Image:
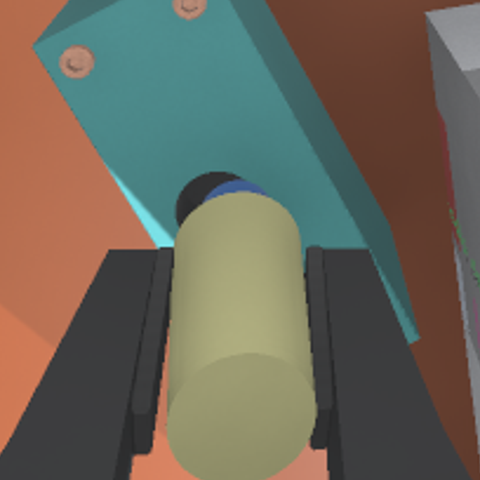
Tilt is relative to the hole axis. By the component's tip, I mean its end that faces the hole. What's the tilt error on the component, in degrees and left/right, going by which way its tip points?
3° left

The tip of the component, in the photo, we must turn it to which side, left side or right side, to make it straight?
right

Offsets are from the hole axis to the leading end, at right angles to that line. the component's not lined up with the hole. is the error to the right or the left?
to the right

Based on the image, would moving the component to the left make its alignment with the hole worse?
No

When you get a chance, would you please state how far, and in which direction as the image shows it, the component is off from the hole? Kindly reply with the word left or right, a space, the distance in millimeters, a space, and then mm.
right 3 mm
